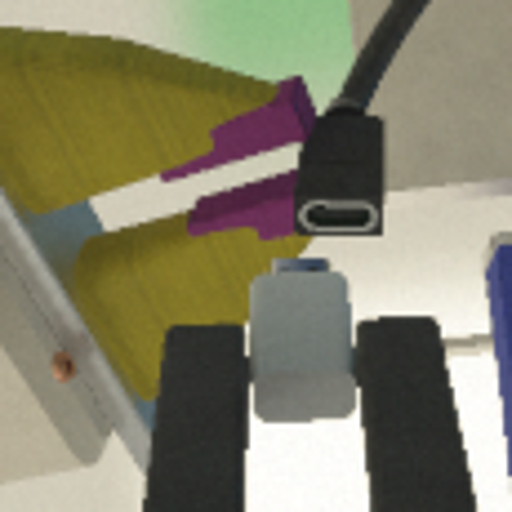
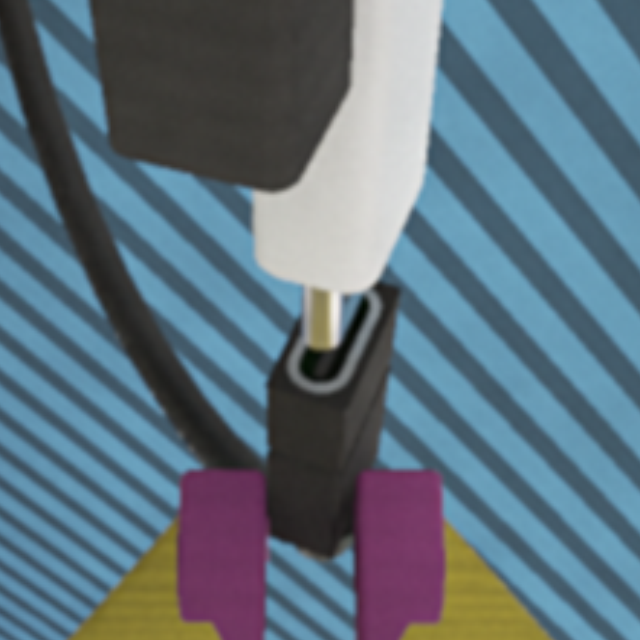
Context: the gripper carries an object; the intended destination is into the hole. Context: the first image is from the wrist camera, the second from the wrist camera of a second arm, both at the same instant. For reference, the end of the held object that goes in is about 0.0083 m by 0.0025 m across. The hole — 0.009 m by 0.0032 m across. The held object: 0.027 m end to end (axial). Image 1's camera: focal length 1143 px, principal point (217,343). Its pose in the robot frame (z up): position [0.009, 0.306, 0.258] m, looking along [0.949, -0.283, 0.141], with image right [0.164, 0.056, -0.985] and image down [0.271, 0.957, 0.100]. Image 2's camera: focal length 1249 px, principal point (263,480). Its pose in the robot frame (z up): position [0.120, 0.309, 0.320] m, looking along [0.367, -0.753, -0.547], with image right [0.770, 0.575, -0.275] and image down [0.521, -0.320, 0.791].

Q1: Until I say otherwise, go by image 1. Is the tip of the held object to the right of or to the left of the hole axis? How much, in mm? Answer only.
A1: left, 4.6 mm
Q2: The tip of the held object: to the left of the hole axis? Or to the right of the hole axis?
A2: left
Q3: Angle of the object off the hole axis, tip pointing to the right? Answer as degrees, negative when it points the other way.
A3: -5
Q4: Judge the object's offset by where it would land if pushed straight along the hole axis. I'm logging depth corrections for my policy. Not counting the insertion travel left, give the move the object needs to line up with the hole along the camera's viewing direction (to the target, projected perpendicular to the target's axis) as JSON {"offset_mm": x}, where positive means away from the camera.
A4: {"offset_mm": -1.9}
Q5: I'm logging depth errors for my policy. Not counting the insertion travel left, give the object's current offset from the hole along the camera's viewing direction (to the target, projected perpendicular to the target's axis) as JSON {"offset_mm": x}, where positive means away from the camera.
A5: {"offset_mm": 1.9}
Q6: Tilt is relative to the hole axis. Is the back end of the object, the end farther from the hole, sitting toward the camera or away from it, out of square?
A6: Toward the camera
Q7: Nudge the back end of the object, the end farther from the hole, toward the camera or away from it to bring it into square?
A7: Away from it
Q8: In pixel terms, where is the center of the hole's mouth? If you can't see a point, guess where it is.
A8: (338,216)
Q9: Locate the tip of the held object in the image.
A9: (298,265)
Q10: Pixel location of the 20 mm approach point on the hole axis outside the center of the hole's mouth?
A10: (331,305)
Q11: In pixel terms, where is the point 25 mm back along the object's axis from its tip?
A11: (303,384)
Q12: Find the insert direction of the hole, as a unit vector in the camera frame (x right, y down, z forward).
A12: [0.12, -0.62, 0.78]
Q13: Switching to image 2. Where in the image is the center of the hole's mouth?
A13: (334,335)
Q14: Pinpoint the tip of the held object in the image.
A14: (337,305)
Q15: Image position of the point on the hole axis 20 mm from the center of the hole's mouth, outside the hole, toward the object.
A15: (349,126)
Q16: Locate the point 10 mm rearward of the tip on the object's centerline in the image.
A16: (342,181)
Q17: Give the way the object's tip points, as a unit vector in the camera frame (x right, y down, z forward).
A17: [0.02, 0.59, 0.81]
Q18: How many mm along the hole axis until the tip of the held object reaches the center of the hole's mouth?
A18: 9.6 mm
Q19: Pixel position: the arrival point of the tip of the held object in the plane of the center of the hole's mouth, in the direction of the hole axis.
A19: (331,391)
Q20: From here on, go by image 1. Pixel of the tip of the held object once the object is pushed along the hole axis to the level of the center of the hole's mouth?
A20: (303,225)
